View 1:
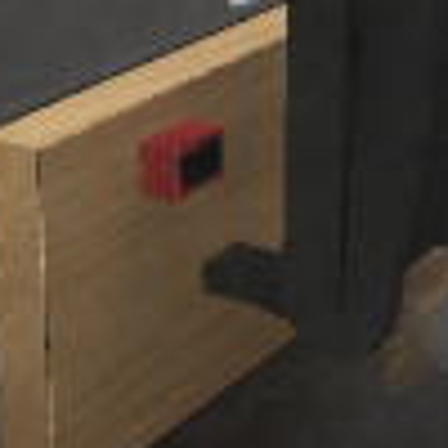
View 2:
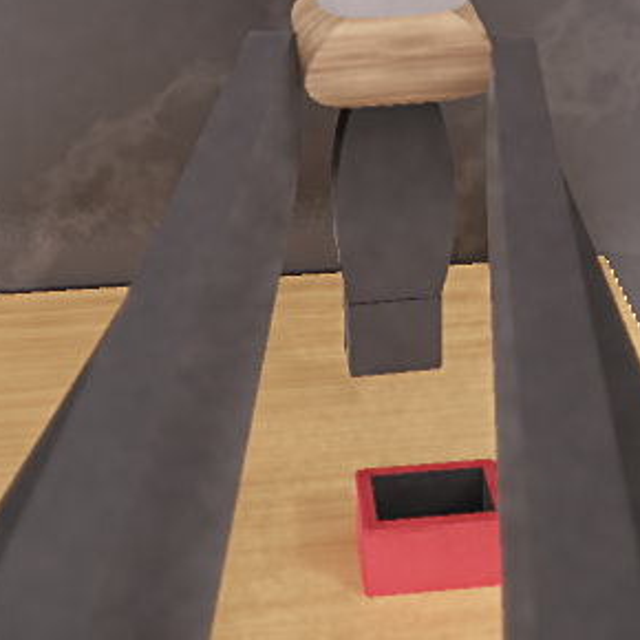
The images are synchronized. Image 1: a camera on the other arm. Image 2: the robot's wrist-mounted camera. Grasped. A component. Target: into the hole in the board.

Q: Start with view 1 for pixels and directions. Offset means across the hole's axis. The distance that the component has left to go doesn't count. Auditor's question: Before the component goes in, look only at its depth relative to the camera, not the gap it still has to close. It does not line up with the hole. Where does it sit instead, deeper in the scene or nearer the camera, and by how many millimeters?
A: Deeper in the scene, 11.3 mm
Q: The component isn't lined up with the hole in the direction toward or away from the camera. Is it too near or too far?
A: Too far
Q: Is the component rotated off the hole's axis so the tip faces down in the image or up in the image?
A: down
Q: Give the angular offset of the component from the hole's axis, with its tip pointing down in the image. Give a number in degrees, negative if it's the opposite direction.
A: 1.5
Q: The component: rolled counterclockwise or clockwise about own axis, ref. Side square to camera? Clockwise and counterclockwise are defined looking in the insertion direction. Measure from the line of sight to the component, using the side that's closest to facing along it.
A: counterclockwise
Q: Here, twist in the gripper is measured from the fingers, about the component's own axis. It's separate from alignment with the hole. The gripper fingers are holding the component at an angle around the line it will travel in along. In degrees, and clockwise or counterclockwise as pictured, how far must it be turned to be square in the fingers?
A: 11.2 degrees, clockwise
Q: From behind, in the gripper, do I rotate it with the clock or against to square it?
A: with
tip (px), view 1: (219,265)
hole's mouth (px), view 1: (200,164)
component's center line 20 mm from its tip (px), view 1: (309,289)
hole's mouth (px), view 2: (431,493)
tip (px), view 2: (392,359)
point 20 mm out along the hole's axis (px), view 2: (433,331)
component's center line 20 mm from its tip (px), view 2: (392,214)
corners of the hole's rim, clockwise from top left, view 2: (369,475), (483,466), (496,511), (377,521)
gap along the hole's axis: 2.4 mm
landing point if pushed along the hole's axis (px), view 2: (392,376)
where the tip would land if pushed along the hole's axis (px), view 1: (208,262)
